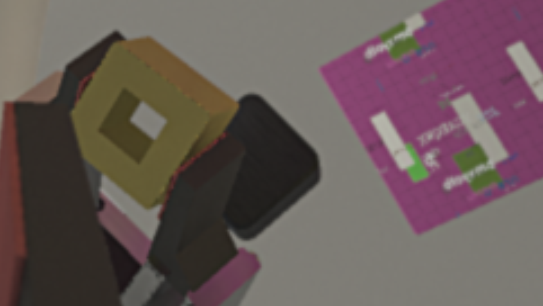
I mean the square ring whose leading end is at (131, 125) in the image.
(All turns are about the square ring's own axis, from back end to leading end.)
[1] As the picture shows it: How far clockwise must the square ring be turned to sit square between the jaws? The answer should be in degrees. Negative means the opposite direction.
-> 5
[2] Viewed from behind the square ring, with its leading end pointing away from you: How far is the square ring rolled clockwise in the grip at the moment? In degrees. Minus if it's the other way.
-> 5
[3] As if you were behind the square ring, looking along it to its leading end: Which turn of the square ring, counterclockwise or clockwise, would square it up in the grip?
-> counterclockwise
